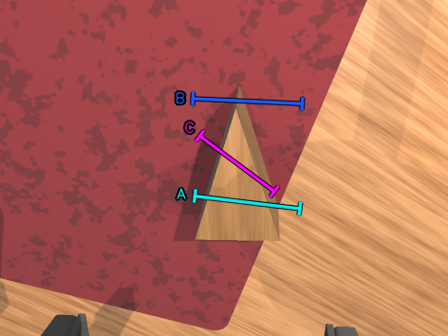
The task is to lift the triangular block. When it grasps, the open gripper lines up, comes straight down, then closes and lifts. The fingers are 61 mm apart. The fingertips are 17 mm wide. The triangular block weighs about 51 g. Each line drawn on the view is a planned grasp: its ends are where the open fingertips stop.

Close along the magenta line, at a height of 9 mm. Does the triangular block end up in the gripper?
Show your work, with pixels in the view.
Open fingertips: (199, 135) and (274, 191)
Way in: a finger hits the triangular block at (268, 225).
Answer: No.
